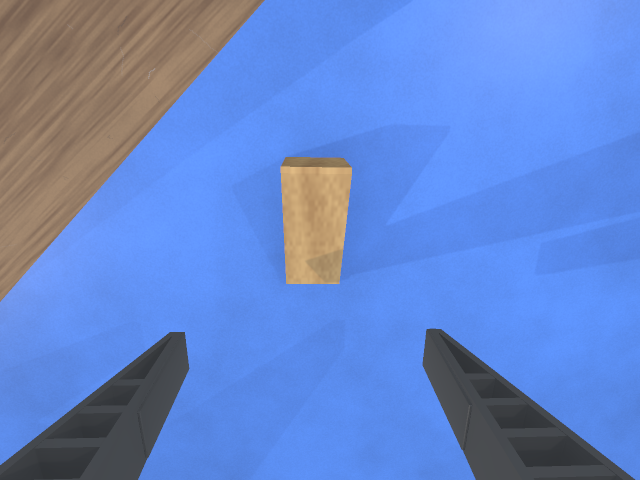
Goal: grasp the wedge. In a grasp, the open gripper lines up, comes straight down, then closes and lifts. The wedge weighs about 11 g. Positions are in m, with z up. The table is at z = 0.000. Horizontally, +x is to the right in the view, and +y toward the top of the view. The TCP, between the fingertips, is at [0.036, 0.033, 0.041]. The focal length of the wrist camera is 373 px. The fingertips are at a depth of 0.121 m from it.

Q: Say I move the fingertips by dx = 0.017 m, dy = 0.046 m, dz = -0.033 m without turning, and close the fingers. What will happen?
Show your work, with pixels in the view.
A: Open fingertips: [247, 189] and [453, 190]
Their height above the table: 0.008 m
Way in: clear.
The fingers overlap it by 0.020 m from their tips.
Width at the pads: 0.022 m
Once gripped, the pads press on it head-on.
Weight: about 11 g
Center of mass: [314, 211], 0.008 m horizontally from the middle of where it's gripped
The pads can hold that.
Answer: It's held firmly, and lifts cleanly.

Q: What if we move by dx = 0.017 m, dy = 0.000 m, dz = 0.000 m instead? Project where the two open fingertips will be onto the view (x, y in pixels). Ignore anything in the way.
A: [241, 349] and [475, 346]

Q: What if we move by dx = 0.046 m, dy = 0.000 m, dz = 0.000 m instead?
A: [330, 347] and [561, 344]

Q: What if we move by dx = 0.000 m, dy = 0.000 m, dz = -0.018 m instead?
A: [202, 321] and [409, 318]
